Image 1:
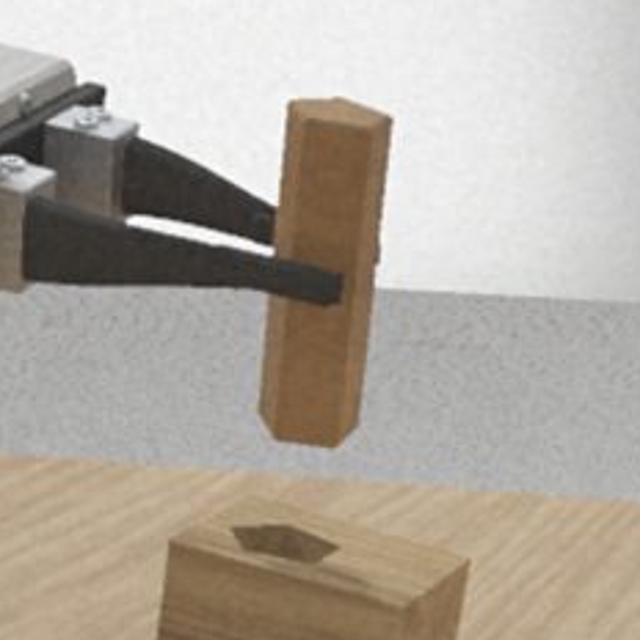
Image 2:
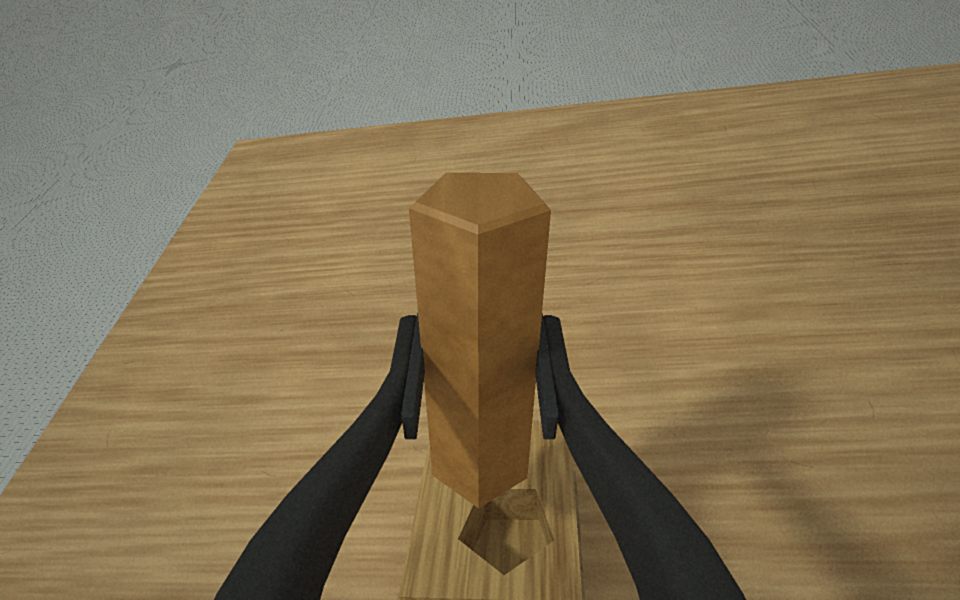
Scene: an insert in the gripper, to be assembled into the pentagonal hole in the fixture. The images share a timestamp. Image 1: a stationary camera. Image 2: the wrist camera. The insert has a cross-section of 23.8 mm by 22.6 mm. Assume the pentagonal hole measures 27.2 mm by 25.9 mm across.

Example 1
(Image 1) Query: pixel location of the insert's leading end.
[307, 430]
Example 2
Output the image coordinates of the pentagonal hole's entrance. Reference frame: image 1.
[284, 542]
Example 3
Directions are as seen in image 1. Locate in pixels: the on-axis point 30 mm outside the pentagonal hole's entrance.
[301, 421]
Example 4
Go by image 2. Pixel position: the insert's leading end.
[480, 466]
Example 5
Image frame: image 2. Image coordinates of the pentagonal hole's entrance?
[506, 524]
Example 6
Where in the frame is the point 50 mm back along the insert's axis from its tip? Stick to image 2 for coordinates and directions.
[480, 312]
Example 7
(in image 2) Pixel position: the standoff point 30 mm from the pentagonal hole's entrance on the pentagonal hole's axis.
[495, 459]
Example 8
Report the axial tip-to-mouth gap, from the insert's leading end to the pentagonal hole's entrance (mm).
27.1 mm
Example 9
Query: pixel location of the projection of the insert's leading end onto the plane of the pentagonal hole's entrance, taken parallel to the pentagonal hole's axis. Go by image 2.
[491, 524]
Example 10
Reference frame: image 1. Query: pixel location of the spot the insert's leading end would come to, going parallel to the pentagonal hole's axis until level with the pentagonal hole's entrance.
[291, 538]
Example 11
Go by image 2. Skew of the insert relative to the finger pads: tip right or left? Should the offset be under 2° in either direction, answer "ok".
ok
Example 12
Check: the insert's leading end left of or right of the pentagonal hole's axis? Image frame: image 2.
Left
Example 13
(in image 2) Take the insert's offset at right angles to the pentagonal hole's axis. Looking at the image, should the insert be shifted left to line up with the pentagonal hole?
No
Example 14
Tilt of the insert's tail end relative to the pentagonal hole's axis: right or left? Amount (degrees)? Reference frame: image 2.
Right, 7.0°
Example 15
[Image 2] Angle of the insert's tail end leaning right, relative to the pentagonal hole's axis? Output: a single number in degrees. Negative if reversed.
7.0
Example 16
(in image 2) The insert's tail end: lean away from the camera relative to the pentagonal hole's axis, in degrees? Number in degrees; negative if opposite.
-1.4
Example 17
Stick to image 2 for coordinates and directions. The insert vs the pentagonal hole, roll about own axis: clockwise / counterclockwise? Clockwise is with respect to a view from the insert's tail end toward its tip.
Counterclockwise
